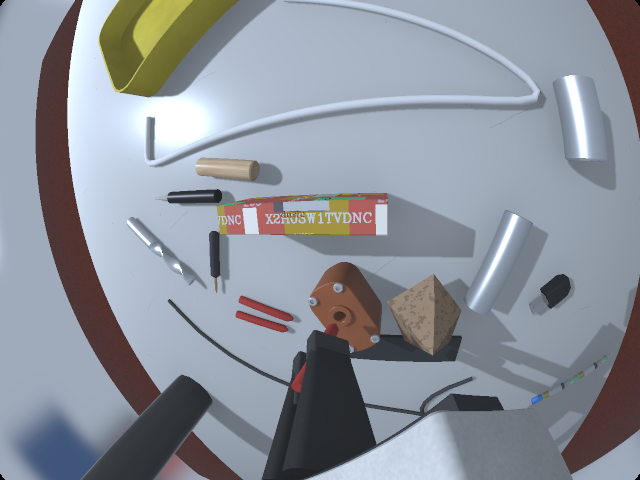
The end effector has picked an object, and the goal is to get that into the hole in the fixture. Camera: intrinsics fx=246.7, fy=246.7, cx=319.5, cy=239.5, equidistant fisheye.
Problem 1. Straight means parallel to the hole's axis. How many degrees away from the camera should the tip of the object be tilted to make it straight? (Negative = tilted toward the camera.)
3°
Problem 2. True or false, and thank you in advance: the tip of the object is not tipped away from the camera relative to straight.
True
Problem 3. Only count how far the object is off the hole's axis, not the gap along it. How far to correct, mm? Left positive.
-1.1 mm
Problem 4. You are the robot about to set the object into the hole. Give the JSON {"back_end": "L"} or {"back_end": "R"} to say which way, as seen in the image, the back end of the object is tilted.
{"back_end": "L"}
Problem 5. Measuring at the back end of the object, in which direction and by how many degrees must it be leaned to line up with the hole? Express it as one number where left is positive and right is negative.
-5°
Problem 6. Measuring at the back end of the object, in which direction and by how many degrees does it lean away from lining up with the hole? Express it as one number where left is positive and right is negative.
+5°
